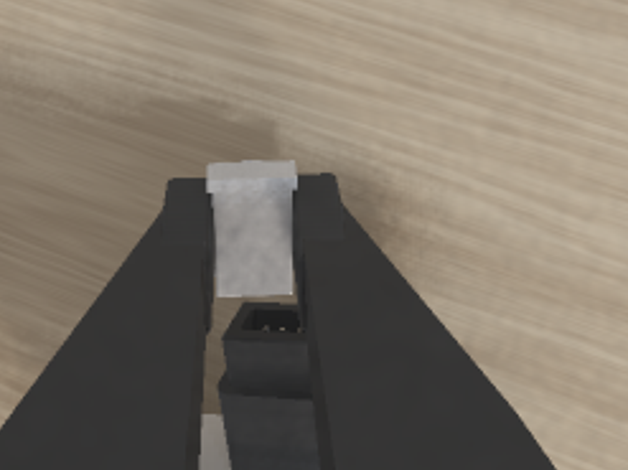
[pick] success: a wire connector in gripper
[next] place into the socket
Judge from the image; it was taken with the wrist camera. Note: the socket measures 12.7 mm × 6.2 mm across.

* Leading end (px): (254, 287)
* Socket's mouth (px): (281, 320)
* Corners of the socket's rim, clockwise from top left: (251, 308), (322, 311), (312, 333), (239, 329)
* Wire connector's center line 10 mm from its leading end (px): (253, 229)
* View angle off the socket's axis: 59°
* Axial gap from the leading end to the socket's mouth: 10.3 mm
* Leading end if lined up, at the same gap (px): (272, 263)
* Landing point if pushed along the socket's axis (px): (264, 346)

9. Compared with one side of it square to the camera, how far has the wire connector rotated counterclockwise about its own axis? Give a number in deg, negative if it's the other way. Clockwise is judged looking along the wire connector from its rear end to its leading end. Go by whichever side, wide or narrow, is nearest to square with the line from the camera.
0

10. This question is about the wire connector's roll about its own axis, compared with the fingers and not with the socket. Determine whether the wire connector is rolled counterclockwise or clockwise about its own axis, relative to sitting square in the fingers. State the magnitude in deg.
0°

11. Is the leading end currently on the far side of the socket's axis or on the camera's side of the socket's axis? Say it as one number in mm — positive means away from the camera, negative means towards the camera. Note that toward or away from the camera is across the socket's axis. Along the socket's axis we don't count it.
-6.5

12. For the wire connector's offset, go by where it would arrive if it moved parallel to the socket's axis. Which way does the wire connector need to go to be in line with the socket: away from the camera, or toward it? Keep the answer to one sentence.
It needs to go away from the camera.

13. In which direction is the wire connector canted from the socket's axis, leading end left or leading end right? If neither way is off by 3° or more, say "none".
Left

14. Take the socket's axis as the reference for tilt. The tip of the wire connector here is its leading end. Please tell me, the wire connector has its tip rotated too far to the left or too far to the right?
Too far to the left.

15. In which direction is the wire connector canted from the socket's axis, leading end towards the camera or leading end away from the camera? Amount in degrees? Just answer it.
2° away

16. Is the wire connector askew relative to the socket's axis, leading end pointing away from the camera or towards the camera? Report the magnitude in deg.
2° away

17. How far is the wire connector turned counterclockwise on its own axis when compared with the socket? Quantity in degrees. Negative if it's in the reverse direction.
20

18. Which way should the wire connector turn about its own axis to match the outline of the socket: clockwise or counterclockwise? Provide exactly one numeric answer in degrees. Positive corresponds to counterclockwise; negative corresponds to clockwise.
-20
